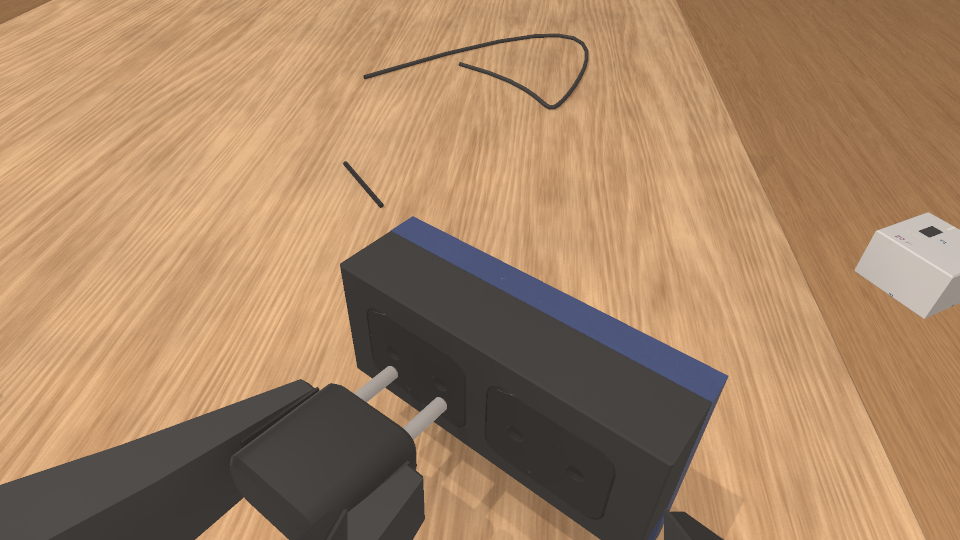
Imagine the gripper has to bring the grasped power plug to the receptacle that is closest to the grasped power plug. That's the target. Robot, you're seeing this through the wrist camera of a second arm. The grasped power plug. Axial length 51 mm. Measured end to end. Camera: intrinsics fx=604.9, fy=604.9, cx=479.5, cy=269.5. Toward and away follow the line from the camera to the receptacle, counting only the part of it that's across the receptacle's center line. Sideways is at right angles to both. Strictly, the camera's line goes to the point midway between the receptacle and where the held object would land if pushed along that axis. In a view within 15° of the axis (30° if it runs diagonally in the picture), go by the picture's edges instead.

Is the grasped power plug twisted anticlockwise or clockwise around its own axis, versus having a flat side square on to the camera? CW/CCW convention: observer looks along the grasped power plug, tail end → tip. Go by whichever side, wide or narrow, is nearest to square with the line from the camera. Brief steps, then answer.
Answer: Across its tip, its midline runs from x=388, y=367 to x=448, y=406
Square to the camera, that would run from x=392, y=355 to x=443, y=417
So it's rolled about 32° anticlockwise
So: anticlockwise
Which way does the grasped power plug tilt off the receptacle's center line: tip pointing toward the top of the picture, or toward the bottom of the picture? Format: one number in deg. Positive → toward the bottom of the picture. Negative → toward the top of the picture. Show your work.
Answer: Tip at x=417, y=386
50 mm back along its center line: x=275, y=508
If it were straight, that would be at x=275, y=513
The difference has a component of 4.4 px toward the top of the picture
At about 4.2 px/mm, that's 4.4 / 4.2 = 1.0 mm
Its tail end leans asin(1.0 / 50) = 1° that way, so its tip points toward the bottom of the picture
So: 1
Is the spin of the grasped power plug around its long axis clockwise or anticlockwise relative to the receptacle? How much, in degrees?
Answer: anticlockwise, 1°
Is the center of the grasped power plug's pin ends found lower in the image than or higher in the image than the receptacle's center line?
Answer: lower
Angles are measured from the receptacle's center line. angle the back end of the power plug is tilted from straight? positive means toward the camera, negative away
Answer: +3°
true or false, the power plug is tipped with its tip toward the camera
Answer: false
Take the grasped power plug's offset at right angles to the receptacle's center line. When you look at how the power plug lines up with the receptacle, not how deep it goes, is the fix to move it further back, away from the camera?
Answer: Yes
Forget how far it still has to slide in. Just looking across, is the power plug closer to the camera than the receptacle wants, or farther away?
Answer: closer
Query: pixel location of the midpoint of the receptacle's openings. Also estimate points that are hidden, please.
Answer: x=415, y=368
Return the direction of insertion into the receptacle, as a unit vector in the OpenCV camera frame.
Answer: [0.62, -0.50, 0.61]
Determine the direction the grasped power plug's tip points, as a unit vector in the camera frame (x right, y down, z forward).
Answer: [0.61, -0.46, 0.65]
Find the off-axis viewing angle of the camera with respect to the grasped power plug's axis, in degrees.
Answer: 61°
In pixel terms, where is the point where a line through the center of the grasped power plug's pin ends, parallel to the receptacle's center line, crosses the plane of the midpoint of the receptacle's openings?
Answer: x=429, y=375
